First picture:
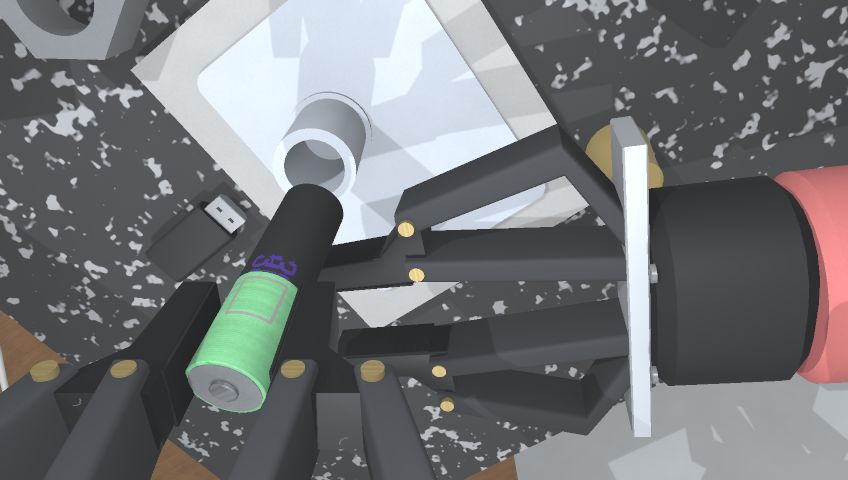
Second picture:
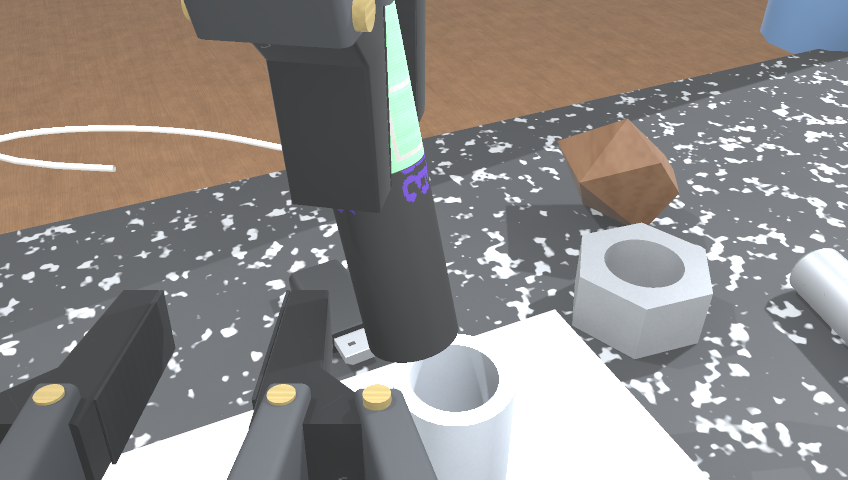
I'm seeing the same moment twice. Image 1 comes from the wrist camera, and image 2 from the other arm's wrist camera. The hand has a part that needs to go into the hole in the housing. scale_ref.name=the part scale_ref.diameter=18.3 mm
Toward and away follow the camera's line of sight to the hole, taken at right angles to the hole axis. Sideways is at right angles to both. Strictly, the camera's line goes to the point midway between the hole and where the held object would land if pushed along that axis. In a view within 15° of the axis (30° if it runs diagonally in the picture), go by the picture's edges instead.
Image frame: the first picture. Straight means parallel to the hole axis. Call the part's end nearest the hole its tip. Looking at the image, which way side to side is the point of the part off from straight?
Right
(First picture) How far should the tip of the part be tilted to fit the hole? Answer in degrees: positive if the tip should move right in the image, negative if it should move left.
-3°
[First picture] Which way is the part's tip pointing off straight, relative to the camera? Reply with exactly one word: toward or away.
toward
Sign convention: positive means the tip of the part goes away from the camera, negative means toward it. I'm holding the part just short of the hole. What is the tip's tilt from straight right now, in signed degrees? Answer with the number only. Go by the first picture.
-15
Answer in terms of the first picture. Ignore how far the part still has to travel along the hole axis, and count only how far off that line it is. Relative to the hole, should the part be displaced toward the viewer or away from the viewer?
Toward the viewer
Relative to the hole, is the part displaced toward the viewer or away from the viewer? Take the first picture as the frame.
Away from the viewer
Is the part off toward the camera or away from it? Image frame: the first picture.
away
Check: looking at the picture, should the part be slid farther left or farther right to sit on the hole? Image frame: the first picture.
Farther left
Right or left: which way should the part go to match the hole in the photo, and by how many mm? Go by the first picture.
Left, 4 mm
